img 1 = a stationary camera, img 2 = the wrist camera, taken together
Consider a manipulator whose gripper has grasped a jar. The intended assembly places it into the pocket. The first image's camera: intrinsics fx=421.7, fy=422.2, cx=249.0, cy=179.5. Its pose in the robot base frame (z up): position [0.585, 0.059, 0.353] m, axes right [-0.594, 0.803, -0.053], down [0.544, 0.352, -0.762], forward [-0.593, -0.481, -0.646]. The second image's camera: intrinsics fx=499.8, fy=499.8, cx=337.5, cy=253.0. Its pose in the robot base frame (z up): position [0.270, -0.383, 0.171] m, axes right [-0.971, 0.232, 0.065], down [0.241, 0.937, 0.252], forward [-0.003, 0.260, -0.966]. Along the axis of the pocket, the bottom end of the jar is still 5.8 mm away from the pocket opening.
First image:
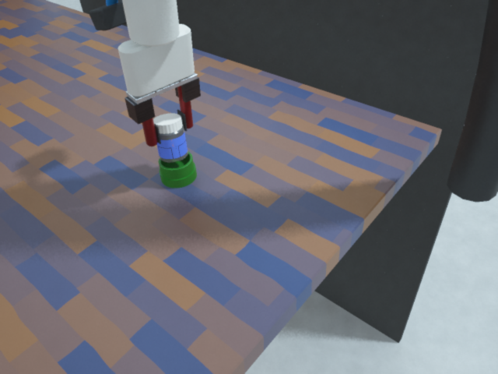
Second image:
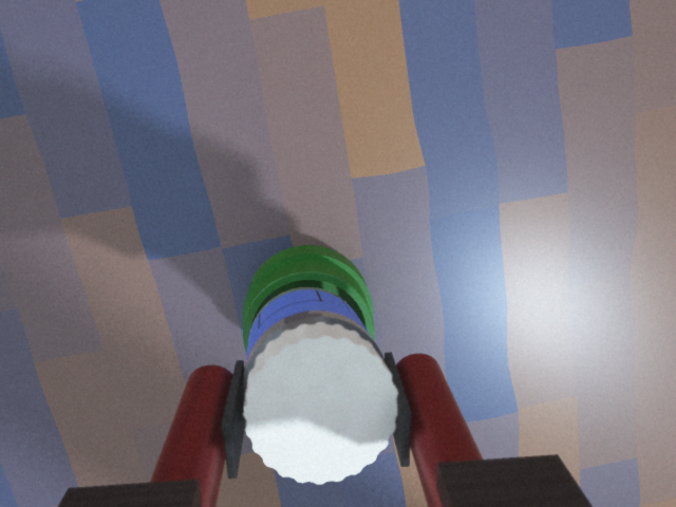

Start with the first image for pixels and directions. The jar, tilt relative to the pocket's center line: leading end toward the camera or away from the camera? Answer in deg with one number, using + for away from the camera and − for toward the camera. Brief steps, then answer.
If it were straight, the jar would be seen about 54° from end-on
It's seen about 62° from end-on
Its rear end leans 62 - 54 = 8° away from the camera, so its leading end points toward the camera
Answer: -8
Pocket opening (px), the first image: [175, 159]
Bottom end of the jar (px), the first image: [174, 156]
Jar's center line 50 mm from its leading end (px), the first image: [167, 122]
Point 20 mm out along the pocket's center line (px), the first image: [173, 147]
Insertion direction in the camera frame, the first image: [0.05, 0.76, 0.65]
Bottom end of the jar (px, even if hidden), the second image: [306, 341]
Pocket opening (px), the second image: [309, 334]
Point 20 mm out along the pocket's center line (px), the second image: [309, 360]
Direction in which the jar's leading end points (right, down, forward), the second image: [-0.14, -0.13, 0.98]
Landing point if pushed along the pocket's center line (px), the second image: [306, 334]
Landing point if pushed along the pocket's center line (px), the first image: [174, 159]
